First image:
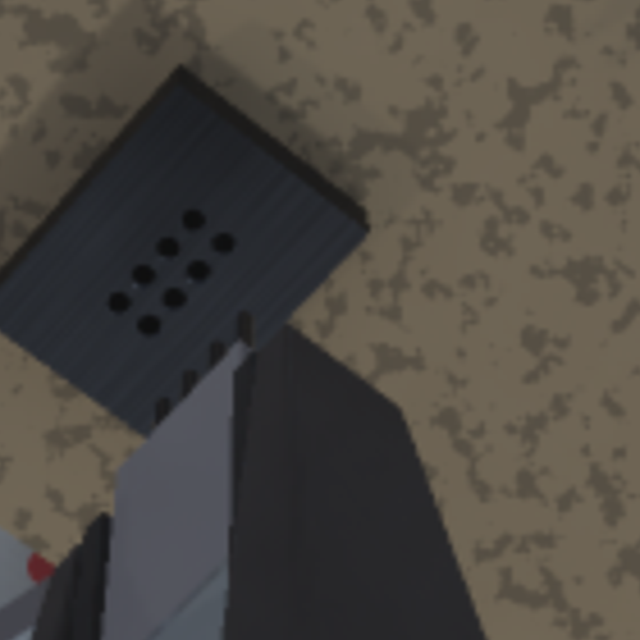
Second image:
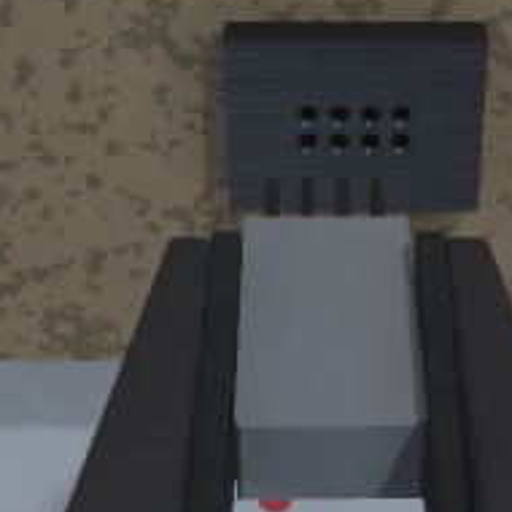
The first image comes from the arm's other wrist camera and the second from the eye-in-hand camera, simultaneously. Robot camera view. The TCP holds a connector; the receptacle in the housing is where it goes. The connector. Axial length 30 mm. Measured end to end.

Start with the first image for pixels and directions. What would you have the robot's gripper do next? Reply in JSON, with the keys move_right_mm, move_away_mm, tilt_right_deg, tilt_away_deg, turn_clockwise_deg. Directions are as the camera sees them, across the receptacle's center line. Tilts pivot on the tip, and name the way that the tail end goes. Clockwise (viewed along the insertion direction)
{"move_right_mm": -3.4, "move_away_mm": 0.5, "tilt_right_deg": 0, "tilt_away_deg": -1, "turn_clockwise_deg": 0}
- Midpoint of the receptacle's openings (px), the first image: [170, 274]
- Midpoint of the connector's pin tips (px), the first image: [220, 374]
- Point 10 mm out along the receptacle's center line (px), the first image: [165, 344]
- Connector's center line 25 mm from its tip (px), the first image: [212, 599]
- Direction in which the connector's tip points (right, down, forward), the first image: [0.03, -0.53, 0.85]
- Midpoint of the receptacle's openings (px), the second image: [354, 129]
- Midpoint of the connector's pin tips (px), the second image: [324, 198]
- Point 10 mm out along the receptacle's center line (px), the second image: [356, 193]
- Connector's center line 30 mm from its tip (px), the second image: [330, 462]
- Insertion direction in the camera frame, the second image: [0.00, -0.58, 0.82]
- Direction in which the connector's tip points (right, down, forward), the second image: [-0.01, -0.56, 0.83]
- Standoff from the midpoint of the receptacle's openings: 14.7 mm
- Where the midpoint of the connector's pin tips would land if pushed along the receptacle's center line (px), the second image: [324, 102]
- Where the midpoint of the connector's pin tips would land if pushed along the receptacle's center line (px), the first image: [224, 270]
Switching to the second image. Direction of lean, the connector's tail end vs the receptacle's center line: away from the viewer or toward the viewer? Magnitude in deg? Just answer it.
Toward, 1°
